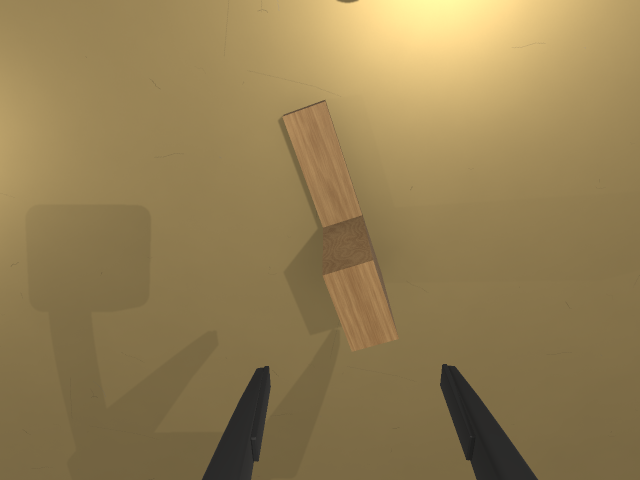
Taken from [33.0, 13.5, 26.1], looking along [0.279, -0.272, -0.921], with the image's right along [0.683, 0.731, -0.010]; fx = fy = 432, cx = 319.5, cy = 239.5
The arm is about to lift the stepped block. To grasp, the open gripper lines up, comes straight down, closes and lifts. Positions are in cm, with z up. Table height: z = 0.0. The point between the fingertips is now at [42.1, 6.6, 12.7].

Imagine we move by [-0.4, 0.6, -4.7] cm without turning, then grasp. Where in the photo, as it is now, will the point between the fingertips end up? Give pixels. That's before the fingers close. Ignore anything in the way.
[353, 298]

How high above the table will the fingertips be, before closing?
8.0 cm

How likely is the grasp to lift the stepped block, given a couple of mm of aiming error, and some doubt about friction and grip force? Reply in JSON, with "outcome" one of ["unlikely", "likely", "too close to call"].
{"outcome": "unlikely"}
